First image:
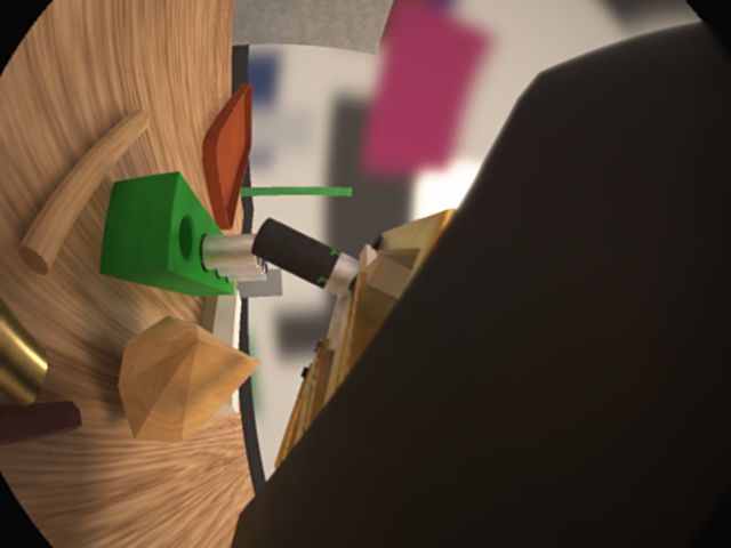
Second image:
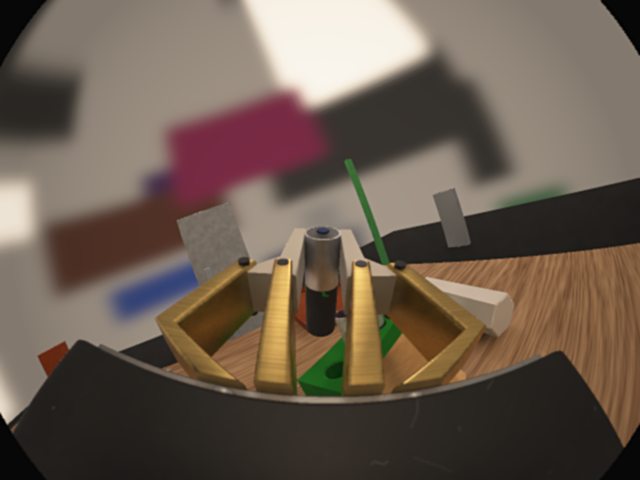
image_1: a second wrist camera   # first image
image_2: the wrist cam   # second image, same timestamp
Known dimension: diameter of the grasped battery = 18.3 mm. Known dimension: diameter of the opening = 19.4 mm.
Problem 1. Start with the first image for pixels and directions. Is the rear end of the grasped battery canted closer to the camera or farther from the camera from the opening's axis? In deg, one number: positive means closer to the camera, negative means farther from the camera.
11
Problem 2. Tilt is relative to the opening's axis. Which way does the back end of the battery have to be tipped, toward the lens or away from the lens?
Away from the lens
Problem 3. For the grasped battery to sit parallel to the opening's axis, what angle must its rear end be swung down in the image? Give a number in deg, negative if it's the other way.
-27
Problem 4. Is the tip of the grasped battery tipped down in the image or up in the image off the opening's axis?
Up
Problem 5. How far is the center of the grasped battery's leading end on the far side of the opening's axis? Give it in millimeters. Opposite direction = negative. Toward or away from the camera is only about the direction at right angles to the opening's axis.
0.9
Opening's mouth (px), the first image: [187, 238]
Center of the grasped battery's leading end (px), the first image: [261, 235]
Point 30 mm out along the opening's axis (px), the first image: [249, 234]
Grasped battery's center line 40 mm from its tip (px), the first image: [340, 274]
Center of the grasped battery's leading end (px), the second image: [320, 327]
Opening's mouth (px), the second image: [337, 368]
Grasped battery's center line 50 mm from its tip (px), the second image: [322, 258]
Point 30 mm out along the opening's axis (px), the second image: [322, 334]
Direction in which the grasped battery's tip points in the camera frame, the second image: [-0.02, 0.92, 0.39]
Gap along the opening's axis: 35.1 mm
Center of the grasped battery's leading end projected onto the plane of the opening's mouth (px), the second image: [338, 367]
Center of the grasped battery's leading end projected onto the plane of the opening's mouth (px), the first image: [188, 239]
